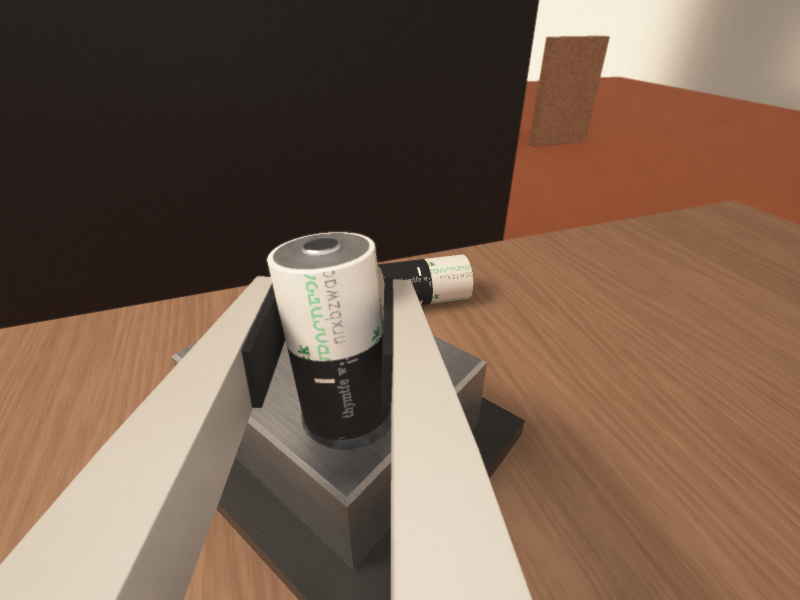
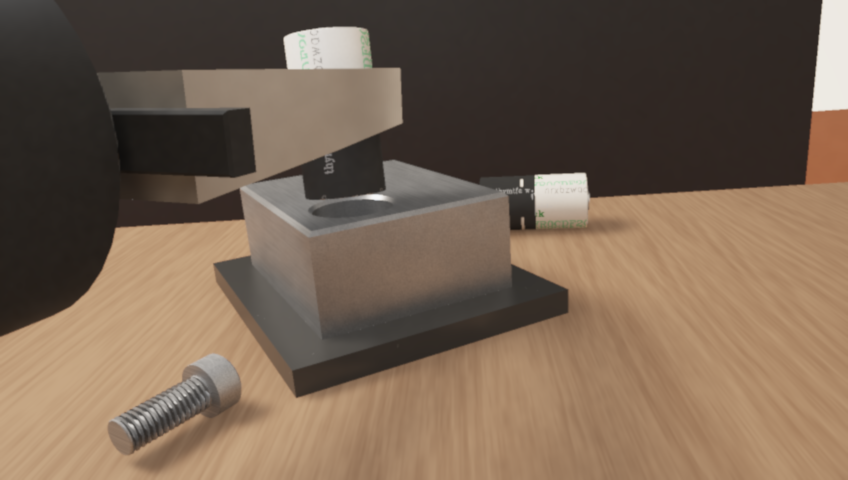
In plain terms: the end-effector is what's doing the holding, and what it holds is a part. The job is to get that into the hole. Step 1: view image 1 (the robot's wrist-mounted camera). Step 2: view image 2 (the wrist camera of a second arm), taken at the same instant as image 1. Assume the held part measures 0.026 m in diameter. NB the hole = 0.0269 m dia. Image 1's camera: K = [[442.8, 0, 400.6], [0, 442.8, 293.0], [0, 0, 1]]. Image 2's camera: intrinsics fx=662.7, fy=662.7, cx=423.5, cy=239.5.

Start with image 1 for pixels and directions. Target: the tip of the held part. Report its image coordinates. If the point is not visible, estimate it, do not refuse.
[347, 407]
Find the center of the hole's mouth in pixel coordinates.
[349, 409]
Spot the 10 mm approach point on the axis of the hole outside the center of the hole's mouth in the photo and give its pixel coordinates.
[347, 386]
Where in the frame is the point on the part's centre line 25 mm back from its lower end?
[335, 336]
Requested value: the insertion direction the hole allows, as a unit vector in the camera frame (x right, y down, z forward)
[-0.01, 0.83, 0.55]
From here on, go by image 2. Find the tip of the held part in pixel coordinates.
[346, 194]
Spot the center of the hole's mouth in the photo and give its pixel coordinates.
[352, 205]
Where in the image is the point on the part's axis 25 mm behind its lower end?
[336, 116]
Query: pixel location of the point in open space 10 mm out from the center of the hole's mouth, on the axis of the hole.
[349, 175]
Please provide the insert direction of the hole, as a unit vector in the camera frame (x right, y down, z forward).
[0.08, 0.95, 0.29]
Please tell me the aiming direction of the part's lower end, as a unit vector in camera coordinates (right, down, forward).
[0.10, 0.98, 0.16]
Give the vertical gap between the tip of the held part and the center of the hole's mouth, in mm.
5
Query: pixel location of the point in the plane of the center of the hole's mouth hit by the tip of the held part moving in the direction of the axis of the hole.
[347, 208]
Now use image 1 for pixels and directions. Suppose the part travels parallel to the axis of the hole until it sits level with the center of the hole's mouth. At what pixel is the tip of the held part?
[348, 418]
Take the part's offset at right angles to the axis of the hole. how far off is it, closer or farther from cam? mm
closer, 3 mm
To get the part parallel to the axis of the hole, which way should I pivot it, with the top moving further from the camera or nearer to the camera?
nearer
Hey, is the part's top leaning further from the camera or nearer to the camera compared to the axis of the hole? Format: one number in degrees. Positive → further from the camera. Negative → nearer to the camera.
7
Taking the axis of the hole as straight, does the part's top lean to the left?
yes
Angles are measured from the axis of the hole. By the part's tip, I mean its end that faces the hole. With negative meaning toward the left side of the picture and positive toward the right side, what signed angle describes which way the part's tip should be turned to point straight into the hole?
-3°
